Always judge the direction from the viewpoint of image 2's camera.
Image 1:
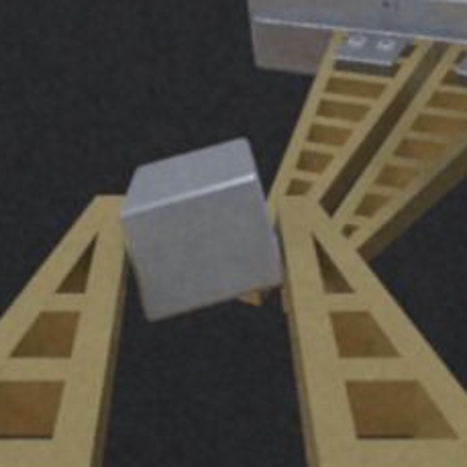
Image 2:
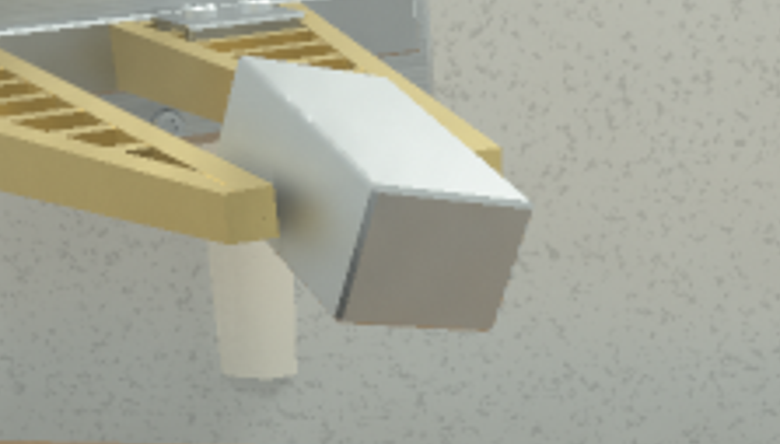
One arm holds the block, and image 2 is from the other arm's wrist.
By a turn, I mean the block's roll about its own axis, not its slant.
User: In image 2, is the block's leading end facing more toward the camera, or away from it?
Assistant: Toward

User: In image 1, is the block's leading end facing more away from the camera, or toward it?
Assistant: Away

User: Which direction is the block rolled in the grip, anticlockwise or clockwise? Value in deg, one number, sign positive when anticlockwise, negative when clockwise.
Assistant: -16

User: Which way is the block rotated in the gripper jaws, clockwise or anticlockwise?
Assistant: Clockwise
